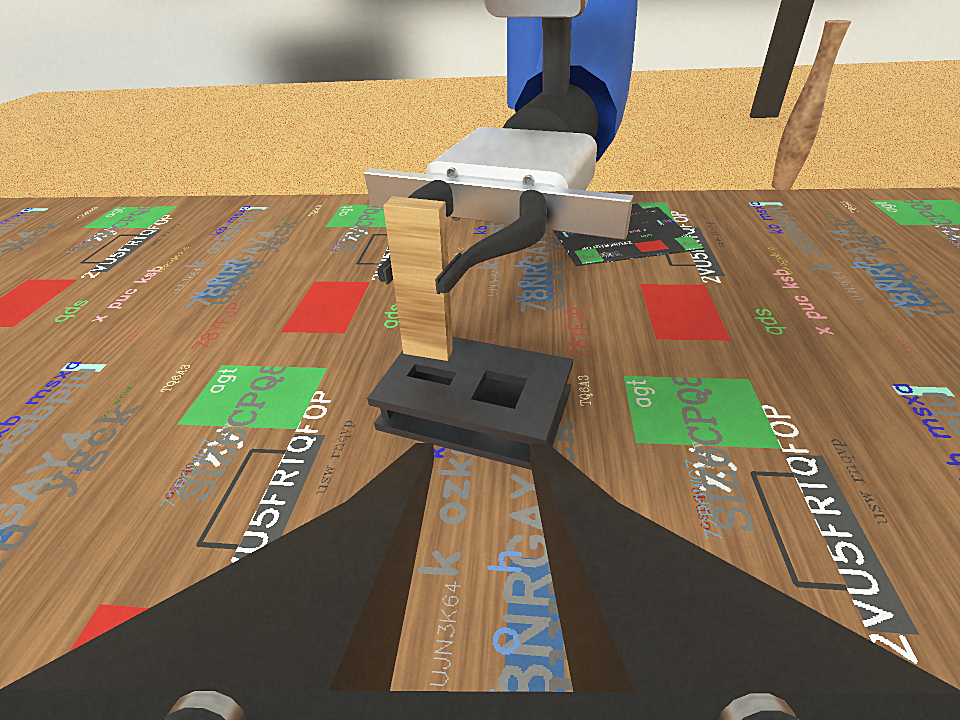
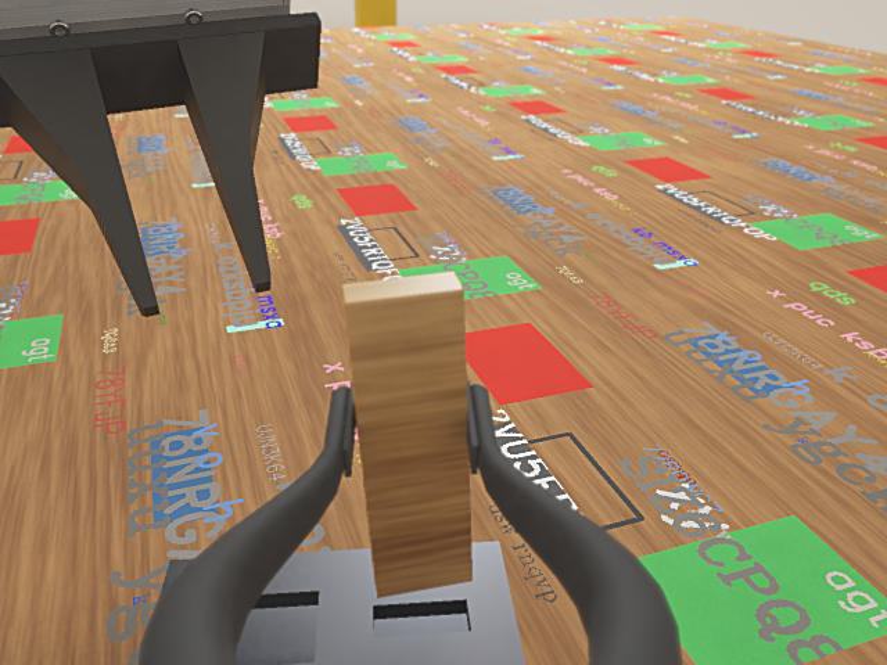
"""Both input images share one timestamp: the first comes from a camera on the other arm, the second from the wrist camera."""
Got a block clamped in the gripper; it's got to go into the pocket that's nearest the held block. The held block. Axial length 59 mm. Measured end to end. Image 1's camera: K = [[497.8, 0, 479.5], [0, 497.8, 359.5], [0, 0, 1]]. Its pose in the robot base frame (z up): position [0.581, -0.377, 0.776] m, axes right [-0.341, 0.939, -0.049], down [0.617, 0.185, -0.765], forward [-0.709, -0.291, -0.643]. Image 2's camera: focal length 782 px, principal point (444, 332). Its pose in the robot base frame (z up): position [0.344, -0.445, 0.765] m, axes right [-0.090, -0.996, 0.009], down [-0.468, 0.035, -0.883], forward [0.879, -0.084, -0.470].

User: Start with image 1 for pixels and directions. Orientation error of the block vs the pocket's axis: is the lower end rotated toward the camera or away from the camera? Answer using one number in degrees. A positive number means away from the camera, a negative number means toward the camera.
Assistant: 1
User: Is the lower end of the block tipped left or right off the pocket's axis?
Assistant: Left
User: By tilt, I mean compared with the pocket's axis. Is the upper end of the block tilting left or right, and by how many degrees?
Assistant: Right, 2 degrees
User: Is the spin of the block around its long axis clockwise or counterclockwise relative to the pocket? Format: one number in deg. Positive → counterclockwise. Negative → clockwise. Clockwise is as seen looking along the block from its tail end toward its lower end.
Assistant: 6
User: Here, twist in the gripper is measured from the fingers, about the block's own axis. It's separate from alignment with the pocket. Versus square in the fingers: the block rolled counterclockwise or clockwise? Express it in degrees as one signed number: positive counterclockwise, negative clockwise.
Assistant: 9
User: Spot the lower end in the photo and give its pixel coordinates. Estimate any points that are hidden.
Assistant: (428, 352)
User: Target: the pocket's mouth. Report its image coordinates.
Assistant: (431, 374)
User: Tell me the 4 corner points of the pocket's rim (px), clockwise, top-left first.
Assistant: (414, 363), (456, 372), (449, 385), (406, 376)
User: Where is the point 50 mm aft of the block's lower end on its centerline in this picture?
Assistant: (417, 231)
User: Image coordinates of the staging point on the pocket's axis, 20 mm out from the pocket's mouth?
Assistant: (425, 334)
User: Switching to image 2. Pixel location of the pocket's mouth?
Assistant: (421, 617)
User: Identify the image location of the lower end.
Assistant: (422, 576)
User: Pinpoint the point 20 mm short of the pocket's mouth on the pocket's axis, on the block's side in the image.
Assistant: (420, 539)
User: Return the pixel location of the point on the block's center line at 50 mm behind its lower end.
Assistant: (405, 341)
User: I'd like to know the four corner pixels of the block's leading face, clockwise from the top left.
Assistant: (372, 571), (464, 555), (472, 582), (377, 599)
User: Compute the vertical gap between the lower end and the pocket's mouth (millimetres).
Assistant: 11.1 mm
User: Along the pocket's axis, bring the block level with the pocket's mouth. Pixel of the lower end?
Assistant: (422, 619)
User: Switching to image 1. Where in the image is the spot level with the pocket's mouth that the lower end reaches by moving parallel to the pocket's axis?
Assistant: (431, 373)
